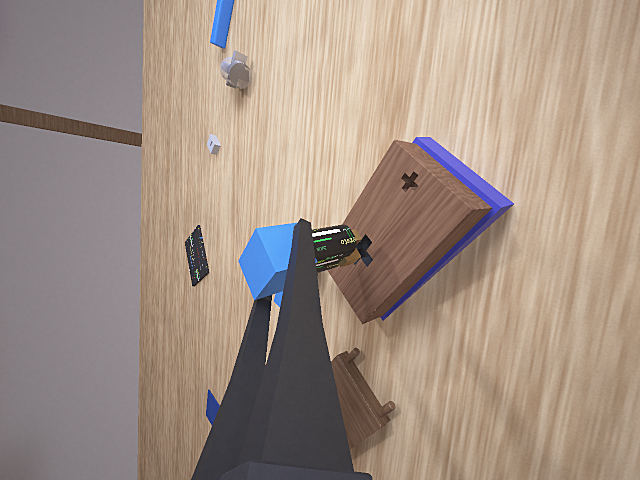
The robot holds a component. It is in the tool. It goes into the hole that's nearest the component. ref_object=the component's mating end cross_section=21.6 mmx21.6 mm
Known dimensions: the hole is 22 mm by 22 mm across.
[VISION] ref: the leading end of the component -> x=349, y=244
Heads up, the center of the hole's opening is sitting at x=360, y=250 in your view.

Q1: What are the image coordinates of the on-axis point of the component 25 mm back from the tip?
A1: x=316, y=251

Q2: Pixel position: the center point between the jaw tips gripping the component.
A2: x=284, y=249

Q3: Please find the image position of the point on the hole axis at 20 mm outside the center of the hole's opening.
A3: x=336, y=254

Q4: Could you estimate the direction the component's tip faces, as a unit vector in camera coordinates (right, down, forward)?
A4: [0.76, -0.15, 0.63]

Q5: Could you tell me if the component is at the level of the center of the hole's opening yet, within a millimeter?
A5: No

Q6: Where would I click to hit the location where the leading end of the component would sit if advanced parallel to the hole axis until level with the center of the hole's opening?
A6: x=366, y=241

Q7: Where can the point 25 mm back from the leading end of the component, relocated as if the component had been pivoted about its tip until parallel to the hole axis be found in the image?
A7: x=315, y=249

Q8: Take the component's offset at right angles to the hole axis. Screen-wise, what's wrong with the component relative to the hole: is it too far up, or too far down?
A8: It's too far up on the screen.

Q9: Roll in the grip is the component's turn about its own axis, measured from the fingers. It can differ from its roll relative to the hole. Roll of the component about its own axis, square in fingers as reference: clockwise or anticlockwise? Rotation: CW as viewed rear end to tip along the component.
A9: Clockwise

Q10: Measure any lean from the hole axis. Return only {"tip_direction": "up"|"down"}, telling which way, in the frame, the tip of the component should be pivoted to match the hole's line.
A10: {"tip_direction": "down"}

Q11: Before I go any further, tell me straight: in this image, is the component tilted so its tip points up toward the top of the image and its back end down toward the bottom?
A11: Yes

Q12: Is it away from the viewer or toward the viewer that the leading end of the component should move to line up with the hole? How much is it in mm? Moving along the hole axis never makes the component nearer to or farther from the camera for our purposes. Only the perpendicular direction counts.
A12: 7 mm away

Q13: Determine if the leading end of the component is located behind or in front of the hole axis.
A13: In front

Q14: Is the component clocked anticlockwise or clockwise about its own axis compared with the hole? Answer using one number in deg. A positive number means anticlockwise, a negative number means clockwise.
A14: -10

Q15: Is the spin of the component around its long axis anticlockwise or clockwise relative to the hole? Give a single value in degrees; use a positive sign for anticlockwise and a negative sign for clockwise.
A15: -10
